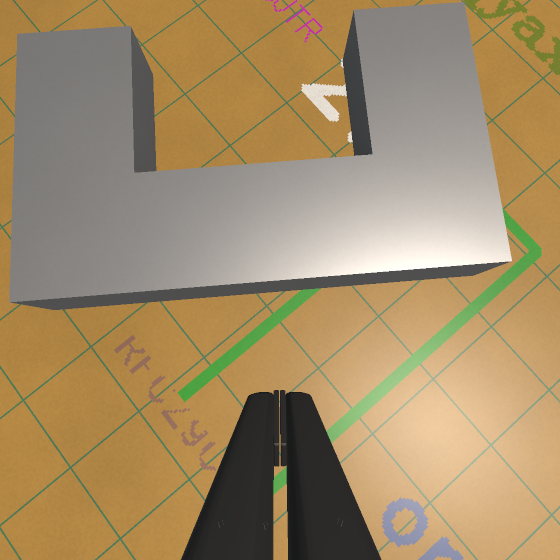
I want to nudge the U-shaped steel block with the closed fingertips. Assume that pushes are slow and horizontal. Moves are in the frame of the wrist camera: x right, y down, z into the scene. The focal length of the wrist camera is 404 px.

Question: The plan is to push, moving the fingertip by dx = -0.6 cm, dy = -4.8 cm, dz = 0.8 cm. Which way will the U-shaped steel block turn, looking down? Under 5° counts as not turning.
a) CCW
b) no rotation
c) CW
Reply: b
